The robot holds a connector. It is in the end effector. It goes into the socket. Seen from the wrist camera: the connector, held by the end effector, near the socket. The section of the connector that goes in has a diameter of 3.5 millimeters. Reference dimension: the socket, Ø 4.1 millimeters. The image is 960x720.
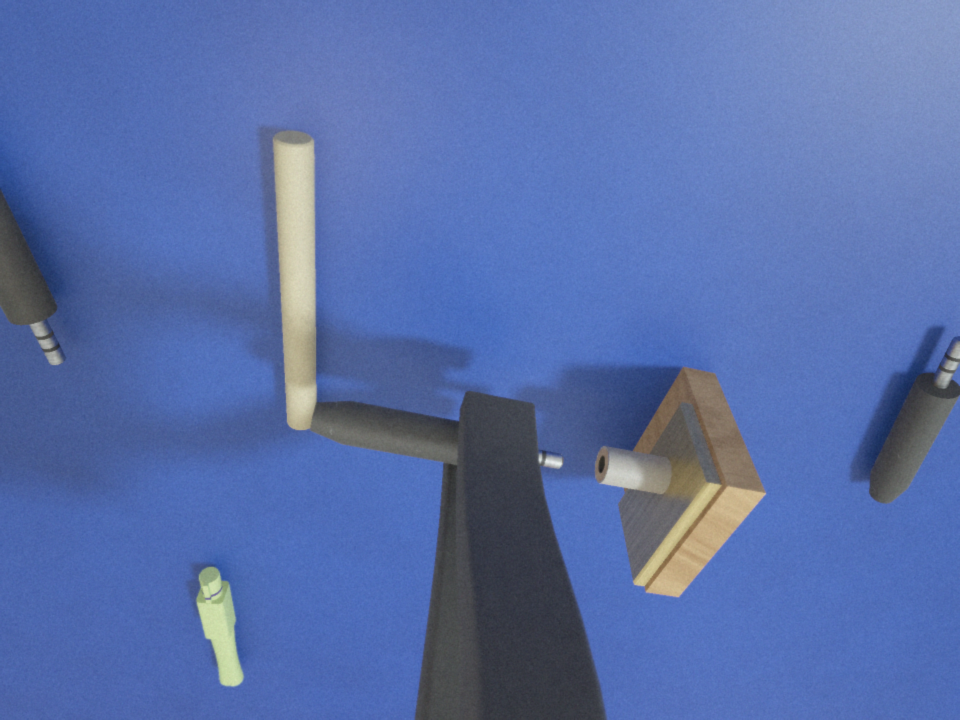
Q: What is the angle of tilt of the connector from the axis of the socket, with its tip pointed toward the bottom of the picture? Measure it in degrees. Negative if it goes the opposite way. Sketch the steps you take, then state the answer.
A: Tip at [561, 461]
50 mm back along its center line: [338, 421]
If it were straight, that would be at [338, 421]
The difference has a component of 0.7 px toward the top of the picture
At about 4.75 px/mm, that's 0.7 / 4.75 = 0.1 mm
Its rear end leans asin(0.1 / 50) = 0° that way
Answer: 0

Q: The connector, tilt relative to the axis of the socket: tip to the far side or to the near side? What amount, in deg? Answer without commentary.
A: 0 degrees
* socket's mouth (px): [601, 464]
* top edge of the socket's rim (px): [603, 455]
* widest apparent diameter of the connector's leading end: 11 px
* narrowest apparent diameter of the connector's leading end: 3 px
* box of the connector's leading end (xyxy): [559, 456, 563, 467]
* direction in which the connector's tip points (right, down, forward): [0.97, 0.20, 0.16]
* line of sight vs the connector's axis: 72 degrees

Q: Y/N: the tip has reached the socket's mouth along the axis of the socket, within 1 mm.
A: no
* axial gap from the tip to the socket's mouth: 9.3 mm
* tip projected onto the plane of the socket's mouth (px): [600, 468]
